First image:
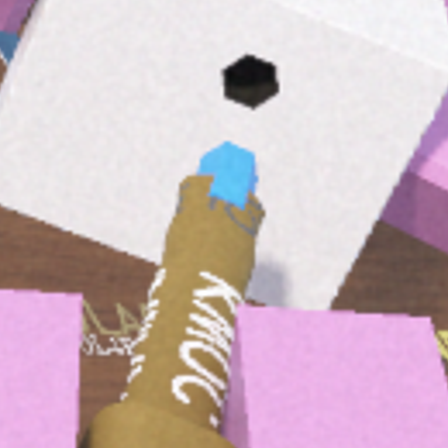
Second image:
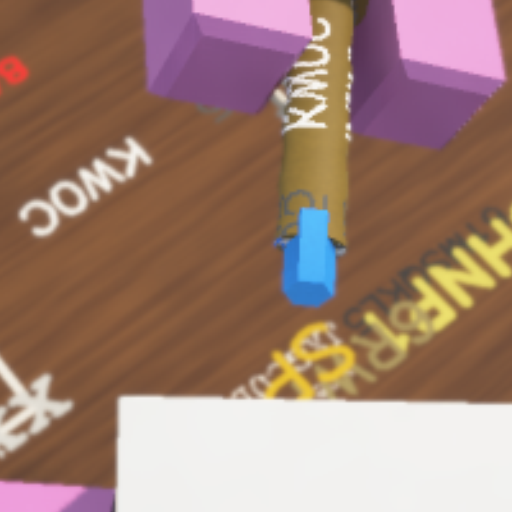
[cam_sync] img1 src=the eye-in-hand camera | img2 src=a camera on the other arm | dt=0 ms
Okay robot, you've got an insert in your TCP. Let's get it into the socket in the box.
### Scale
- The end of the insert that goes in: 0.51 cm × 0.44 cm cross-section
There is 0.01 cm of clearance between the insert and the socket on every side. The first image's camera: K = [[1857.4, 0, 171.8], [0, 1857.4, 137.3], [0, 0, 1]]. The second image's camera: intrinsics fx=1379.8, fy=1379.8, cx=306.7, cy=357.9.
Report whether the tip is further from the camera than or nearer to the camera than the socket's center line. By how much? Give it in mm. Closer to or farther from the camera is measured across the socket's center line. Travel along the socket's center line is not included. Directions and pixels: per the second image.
Further, 1 mm
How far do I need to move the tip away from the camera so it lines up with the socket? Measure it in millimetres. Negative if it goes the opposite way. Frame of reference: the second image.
-1
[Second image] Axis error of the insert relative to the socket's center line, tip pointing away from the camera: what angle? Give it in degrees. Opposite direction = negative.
-4
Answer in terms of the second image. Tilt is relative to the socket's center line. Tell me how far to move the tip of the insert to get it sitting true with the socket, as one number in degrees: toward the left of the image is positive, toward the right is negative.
-4°
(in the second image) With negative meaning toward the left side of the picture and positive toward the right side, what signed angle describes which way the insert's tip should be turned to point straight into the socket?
+4°
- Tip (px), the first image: [230, 166]
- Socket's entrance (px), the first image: [250, 81]
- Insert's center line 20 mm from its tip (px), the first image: [197, 301]
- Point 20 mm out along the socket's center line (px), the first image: [248, 192]
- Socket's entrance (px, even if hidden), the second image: [301, 437]
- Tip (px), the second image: [308, 294]
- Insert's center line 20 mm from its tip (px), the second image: [315, 133]
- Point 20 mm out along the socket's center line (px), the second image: [293, 250]
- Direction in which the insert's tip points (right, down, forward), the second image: [-0.04, 0.86, -0.51]
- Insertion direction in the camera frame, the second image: [0.04, 0.89, -0.46]
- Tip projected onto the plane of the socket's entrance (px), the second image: [314, 441]
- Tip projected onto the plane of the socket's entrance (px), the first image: [233, 82]
